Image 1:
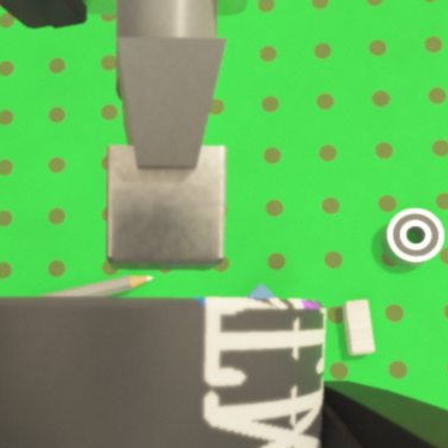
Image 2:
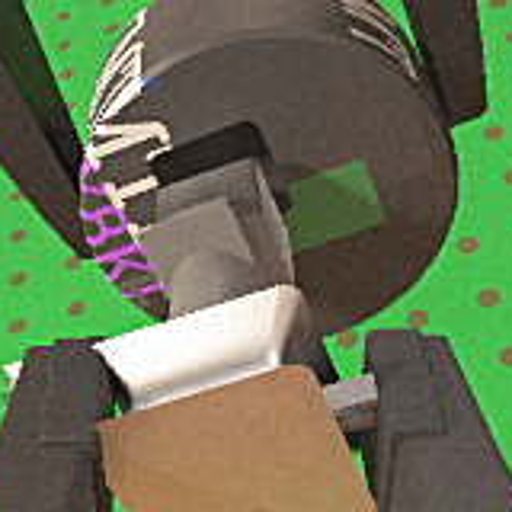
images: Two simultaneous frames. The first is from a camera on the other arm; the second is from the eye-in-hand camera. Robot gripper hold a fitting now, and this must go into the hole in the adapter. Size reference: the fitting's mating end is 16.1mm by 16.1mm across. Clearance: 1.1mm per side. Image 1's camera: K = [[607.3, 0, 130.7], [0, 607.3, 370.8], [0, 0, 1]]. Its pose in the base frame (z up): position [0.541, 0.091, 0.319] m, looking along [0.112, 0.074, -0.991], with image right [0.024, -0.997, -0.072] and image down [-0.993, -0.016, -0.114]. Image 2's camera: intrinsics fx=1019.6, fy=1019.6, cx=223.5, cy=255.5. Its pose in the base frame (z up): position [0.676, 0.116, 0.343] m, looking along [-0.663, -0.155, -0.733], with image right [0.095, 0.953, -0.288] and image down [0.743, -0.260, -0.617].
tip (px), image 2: (223, 211)

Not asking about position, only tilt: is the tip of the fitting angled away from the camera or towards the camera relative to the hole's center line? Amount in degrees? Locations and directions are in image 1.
towards, 0.1 degrees
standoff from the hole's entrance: 4.8 mm
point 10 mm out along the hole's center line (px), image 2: (223, 220)
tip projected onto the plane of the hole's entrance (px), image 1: (162, 299)
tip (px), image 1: (162, 267)
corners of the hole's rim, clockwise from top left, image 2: (144, 158), (254, 116), (296, 209), (192, 246)

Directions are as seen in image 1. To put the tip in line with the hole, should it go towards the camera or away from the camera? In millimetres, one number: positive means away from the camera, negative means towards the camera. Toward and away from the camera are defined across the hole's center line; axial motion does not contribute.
-2.0

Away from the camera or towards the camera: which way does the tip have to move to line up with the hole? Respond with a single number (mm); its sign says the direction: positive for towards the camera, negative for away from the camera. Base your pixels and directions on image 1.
2.0
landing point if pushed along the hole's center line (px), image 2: (222, 195)

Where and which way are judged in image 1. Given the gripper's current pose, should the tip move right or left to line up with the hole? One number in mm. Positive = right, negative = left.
-0.5
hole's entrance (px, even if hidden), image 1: (158, 299)
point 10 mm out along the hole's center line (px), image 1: (159, 229)
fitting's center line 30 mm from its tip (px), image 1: (165, 53)

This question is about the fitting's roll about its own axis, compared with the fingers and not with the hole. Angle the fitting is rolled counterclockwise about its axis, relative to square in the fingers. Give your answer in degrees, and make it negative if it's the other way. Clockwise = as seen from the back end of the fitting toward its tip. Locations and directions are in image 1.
20.8
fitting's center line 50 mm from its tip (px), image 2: (236, 452)
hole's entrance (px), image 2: (221, 184)
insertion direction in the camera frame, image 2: [-0.03, -0.59, 0.81]
